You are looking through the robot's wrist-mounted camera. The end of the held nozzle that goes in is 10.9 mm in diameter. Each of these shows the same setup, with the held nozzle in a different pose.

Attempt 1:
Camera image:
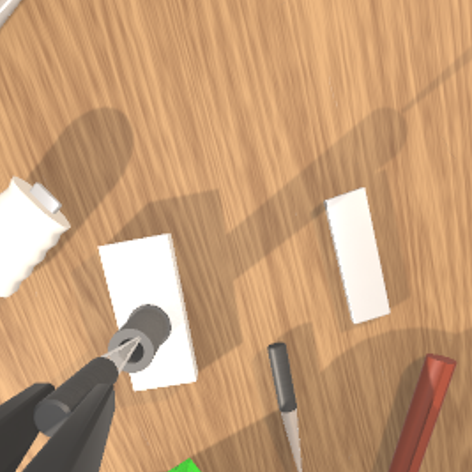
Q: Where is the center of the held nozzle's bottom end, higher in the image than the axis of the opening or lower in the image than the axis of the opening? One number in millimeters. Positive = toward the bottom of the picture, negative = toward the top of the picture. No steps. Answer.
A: -6.8

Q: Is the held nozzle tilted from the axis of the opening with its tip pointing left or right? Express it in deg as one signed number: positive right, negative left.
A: +4

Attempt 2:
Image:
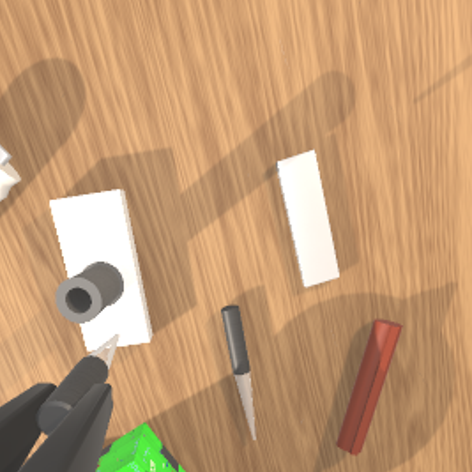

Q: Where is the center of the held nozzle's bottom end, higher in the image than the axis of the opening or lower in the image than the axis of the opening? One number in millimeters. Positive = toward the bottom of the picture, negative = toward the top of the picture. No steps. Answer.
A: +14.9

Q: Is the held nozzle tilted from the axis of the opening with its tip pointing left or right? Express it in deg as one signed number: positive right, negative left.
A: 0

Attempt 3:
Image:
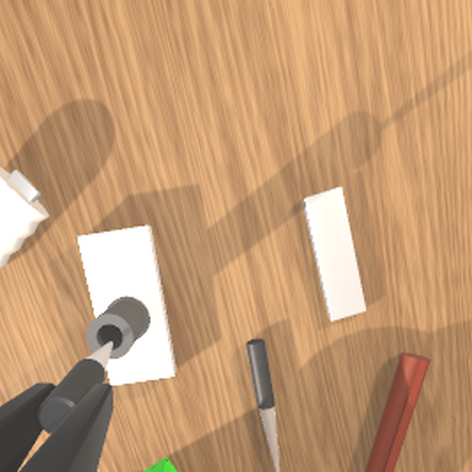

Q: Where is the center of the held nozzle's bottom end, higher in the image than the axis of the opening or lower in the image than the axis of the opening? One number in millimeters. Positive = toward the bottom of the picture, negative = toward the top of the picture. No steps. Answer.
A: +3.0

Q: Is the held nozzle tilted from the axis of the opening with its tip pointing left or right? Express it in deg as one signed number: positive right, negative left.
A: -2
